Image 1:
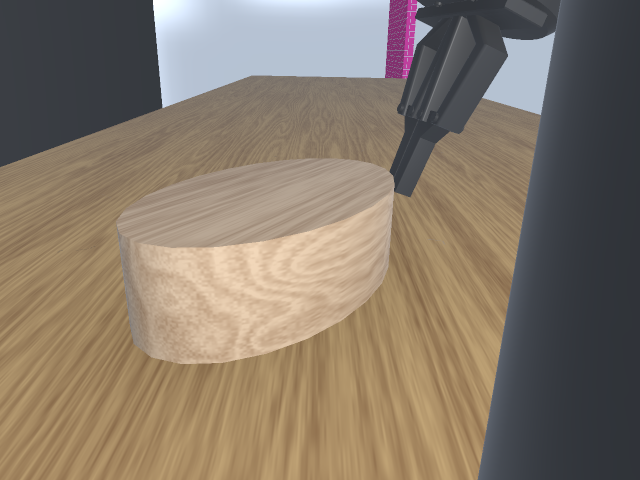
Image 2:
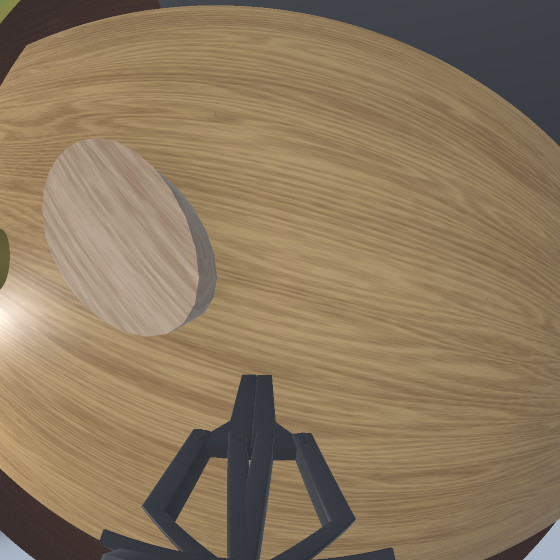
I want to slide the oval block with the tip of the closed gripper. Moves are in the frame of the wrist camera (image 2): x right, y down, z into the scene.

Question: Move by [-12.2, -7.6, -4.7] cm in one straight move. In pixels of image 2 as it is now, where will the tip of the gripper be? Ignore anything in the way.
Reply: [12, 232]

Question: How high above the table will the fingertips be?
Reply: 5.4 cm

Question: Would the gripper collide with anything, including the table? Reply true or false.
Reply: true

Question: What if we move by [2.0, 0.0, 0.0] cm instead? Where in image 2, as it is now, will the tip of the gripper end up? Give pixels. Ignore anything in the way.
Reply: [296, 381]
